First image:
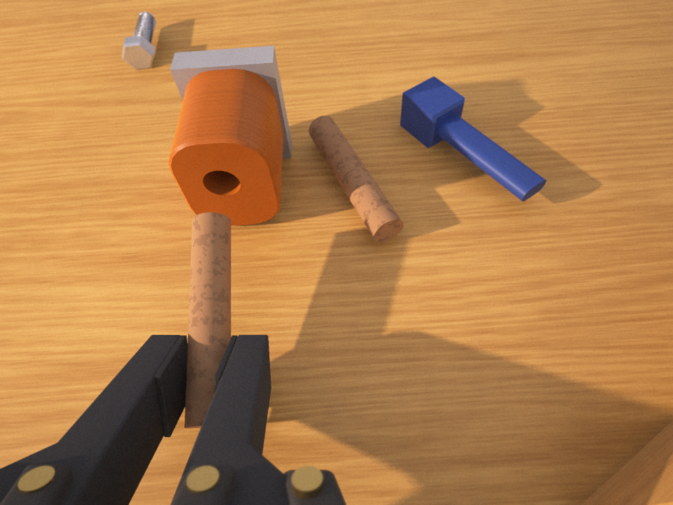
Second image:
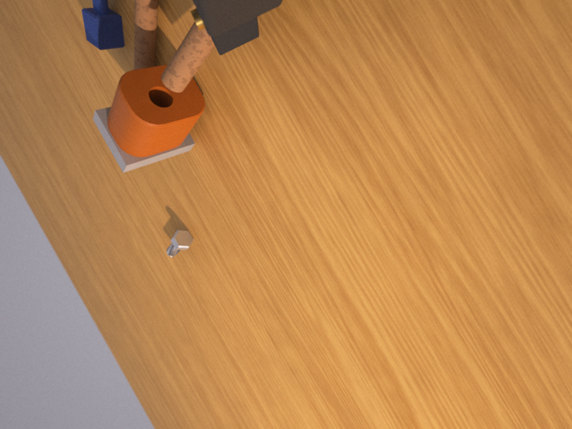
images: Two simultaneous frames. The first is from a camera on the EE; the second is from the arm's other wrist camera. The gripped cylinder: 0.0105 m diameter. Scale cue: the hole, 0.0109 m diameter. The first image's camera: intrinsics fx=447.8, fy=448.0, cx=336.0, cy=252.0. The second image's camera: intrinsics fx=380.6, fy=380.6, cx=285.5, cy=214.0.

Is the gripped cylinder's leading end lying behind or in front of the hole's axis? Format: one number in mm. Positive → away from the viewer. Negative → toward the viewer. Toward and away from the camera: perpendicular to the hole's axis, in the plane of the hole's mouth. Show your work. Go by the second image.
The second image: tip at [173, 82], hole at [161, 96]
The first image: tip at [211, 221], hole at [221, 183]
Let g be the gap along the axis, d the offset away from the second image's camera, and s the offset to the right in the second image
s ≈ 1.7 mm
In the second image it looks 7.9 mm out along the axis: 0.62 g + 0.79 d - 0.01 s = 7.9
In the first image it looks -1.2 mm across the axis (right is positive): 0.88 d - 0.48 s = -1.2
Solving: g = 13.3 mm, d = -0.4 mm
Answer: -0.4
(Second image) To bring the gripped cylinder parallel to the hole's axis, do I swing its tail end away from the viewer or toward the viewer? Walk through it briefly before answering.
If it were straight, the gripped cylinder would be seen about 41° from end-on
It's seen about 51° from end-on
Its tail end leans 51 - 41 = 10° away from the viewer, so its tip points toward the viewer
Answer: toward
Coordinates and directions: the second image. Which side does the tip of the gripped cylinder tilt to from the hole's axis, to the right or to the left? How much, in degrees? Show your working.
Tip at [173, 82]
20 mm back along its center line: [195, 48]
If it were straight, that would be at [188, 51]
The difference has a component of 5.0 px to the right
At about 2.8 px/mm, that's 5.0 / 2.8 = 1.8 mm
Its tail end leans asin(1.8 / 20) = 5° that way, so its tip points to the left
Answer: 5° left
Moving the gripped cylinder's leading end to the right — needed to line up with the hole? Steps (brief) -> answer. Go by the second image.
Tip at [173, 82], hole at [161, 96]
Gap along the axis ≈ 13.3 mm
Pushed straight in, it lands at [164, 99]
Its miss has a component of 4.1 px to the right
Scale that way ≈ 2.4 px/mm
Offset = 4.1 / 2.4 = 1.7 mm
Answer: no
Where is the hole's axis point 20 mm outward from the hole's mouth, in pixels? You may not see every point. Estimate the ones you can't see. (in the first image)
[213, 238]
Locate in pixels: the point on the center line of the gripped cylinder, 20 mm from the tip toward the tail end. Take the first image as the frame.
[210, 288]
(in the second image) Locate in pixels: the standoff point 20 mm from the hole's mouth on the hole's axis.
[174, 69]
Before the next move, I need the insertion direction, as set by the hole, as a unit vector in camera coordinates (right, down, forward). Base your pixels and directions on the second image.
[-0.53, 0.32, 0.79]
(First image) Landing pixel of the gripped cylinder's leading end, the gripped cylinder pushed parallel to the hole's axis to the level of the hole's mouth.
[217, 185]
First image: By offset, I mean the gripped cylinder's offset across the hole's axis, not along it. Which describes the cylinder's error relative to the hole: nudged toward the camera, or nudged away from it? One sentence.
It's nudged away from the camera.
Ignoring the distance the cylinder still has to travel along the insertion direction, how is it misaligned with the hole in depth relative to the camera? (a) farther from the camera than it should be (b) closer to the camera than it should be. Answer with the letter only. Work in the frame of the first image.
a
